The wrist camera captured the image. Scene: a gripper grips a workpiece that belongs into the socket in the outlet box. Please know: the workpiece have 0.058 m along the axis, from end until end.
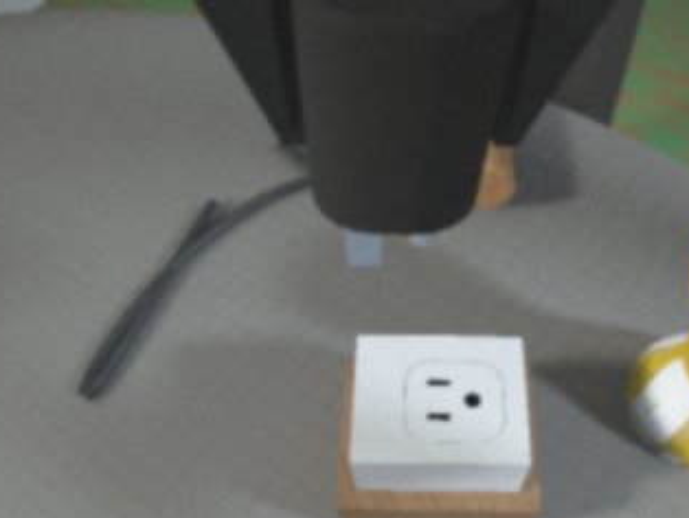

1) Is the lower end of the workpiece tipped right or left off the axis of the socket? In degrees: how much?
left, 4°

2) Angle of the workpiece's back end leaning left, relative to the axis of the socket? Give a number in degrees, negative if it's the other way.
-4

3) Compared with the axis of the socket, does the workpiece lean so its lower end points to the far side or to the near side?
far side

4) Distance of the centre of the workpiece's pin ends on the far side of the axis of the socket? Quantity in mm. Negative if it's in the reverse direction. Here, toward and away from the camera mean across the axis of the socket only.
-11.4

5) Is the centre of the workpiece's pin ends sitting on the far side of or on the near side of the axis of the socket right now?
near side

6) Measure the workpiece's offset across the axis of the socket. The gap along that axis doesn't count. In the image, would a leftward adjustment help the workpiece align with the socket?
No

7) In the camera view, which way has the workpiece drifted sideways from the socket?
To the left

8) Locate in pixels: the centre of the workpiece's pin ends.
x=391, y=238

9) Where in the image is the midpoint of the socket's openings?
x=454, y=399

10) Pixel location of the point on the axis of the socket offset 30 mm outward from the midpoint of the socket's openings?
x=459, y=347

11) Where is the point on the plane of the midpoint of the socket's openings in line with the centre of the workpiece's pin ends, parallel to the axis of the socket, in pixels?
x=404, y=429

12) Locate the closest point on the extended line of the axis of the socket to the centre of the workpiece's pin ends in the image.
x=473, y=202
